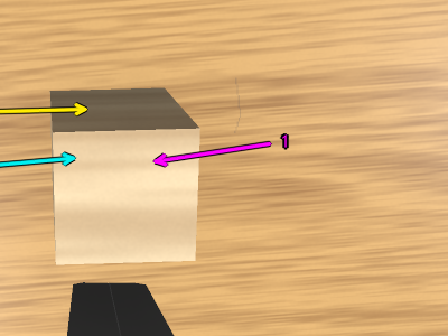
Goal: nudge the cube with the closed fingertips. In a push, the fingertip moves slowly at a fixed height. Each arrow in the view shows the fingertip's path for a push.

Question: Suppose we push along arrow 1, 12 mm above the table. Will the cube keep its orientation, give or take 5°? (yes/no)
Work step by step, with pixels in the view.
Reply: The push goes from (269, 143) to (156, 161).
In the view, it goes mostly left.
The center of mass is at (115, 167).
The push's line passes through the center of mass.
Pushing left, through the center of mass, slides it with almost no turn.
Answer: yes
